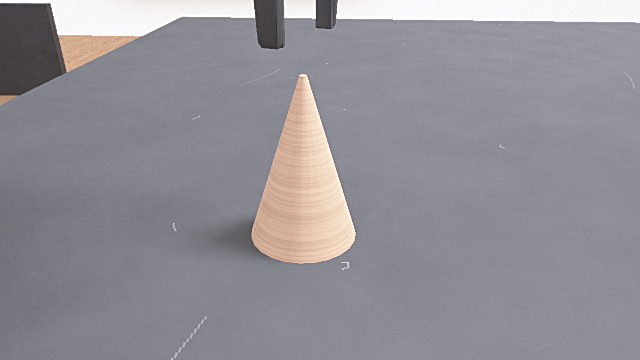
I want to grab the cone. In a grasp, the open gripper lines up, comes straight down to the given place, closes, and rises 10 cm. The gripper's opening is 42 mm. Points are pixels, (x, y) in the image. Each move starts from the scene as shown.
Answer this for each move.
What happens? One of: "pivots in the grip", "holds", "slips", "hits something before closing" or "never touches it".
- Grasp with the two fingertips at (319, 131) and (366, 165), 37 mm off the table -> never touches it
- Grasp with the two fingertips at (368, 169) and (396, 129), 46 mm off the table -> never touches it
